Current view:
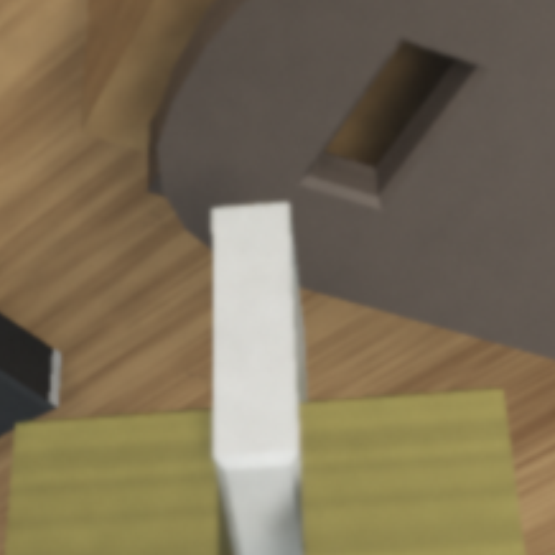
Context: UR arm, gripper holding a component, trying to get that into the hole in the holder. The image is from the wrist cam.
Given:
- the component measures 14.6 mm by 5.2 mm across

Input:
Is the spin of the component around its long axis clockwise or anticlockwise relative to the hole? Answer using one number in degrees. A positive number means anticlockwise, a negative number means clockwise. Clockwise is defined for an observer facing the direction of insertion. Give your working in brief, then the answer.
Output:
Across its leading end, its midline runs from [233, 268] to [288, 264]
Matched to the hole, that would run from [235, 259] to [285, 273]
So it's rolled about 31° anticlockwise
=> 31
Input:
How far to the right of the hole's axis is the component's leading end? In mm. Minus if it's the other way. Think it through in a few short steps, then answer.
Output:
Leading end at [260, 266], hole at [390, 128]
Gap along the axis ≈ 11.4 mm
Pushed straight in, it lands at [257, 152]
Its miss has a component of 134.0 px to the left
Scale that way ≈ 13.15 px/mm
Offset = 134.0 / 13.15 = 10.2 mm
=> -10.2
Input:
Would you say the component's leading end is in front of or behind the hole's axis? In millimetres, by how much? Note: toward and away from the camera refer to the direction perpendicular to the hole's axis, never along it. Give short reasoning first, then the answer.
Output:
Leading end at [260, 266], hole at [390, 128]
Gap along the axis ≈ 11.4 mm
Pushed straight in, it lands at [257, 152]
Its miss has a component of 15.7 px away from the viewer
Scale that way ≈ 9.13 px/mm
Offset = 15.7 / 9.13 = 1.7 mm
=> 1.7 mm behind
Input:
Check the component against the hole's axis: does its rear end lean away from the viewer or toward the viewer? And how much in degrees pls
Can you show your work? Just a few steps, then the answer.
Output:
Leading end at [260, 266]
20 mm back along its center line: [266, 501]
If it were straight, that would be at [266, 501]
The difference has a component of 0.0 px away from the viewer
At about 8.31 px/mm, that's 0.0 / 8.31 = 0.0 mm
Its rear end leans asin(0.0 / 20) = 0° that way
=> 0°
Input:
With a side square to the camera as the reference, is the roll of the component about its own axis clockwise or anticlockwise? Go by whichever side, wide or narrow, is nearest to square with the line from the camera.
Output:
Anticlockwise
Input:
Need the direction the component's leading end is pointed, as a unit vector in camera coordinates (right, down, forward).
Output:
[-0.02, -0.77, 0.64]
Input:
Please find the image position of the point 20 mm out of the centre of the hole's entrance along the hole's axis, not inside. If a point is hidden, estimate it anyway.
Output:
[409, 337]
